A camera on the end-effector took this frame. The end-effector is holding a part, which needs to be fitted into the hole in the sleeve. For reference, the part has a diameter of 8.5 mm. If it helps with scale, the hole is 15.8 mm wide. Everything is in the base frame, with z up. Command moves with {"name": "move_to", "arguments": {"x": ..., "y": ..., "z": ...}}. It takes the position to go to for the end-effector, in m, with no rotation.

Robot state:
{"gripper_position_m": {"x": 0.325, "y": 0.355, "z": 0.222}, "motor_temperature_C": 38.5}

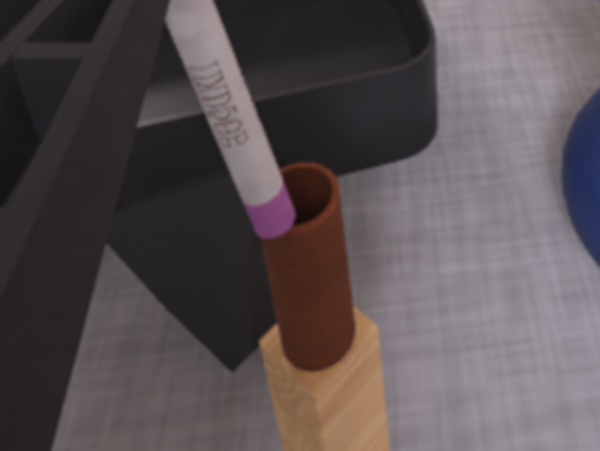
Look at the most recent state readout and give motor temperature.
38.5 C
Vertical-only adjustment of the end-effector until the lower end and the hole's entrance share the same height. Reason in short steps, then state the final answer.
Now at {"x": 0.325, "y": 0.355, "z": 0.222}
Move by {"x": 0.000, "y": 0.000, "z": -0.002}
x: 0.325 + 0.000 = 0.325
y: 0.355 + 0.000 = 0.355
z: 0.222 - 0.002 = 0.220
=> {"name": "move_to", "arguments": {"x": 0.325, "y": 0.355, "z": 0.220}}
